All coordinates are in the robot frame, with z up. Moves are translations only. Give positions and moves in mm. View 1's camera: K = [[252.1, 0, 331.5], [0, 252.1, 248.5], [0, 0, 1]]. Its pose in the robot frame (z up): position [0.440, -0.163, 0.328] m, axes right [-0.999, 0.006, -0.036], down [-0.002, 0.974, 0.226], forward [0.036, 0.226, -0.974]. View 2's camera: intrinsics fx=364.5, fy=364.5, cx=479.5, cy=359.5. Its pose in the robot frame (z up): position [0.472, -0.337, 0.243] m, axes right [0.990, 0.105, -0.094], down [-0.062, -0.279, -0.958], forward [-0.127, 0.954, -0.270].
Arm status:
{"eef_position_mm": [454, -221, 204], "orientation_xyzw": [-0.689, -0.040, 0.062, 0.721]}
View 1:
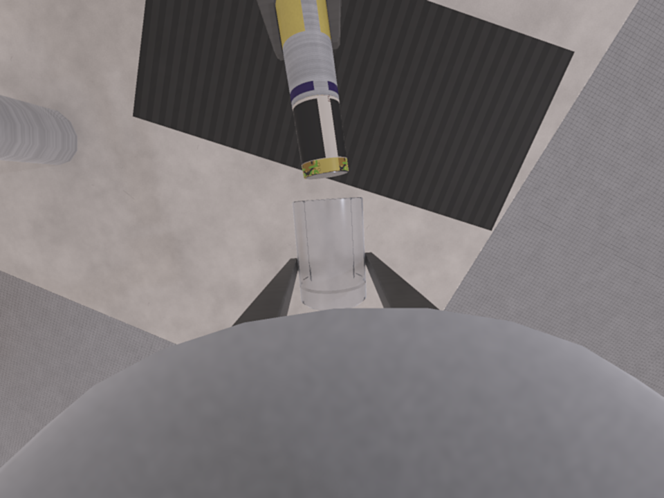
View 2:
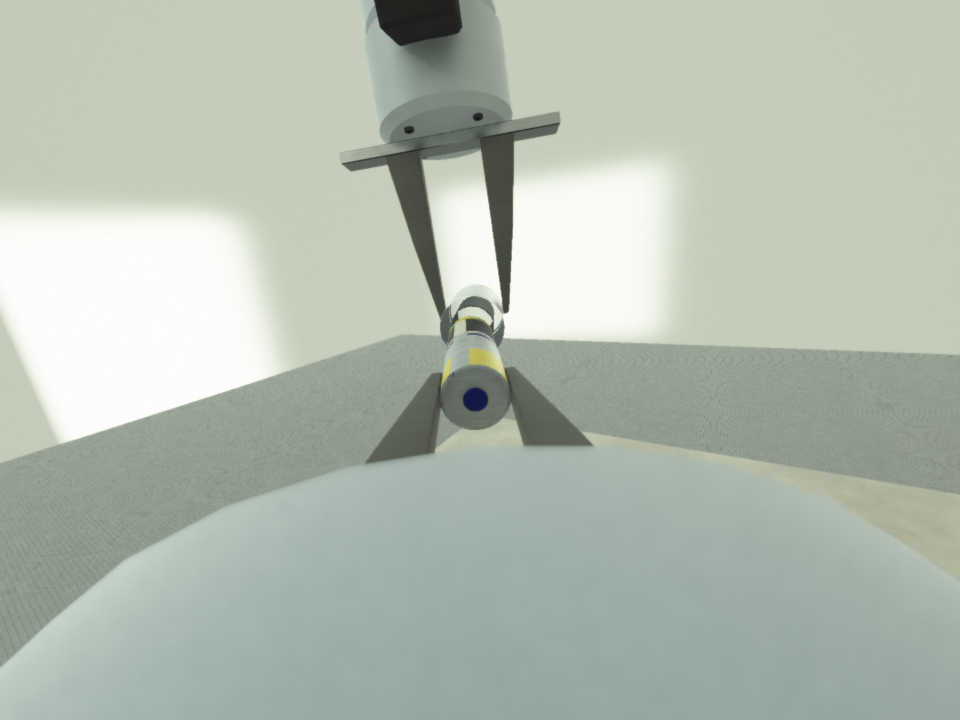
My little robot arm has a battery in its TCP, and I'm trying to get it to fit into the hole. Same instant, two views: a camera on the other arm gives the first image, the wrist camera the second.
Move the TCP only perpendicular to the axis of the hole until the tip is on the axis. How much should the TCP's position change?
[0, 0, 2]

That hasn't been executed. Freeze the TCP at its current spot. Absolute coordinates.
[454, -221, 204]
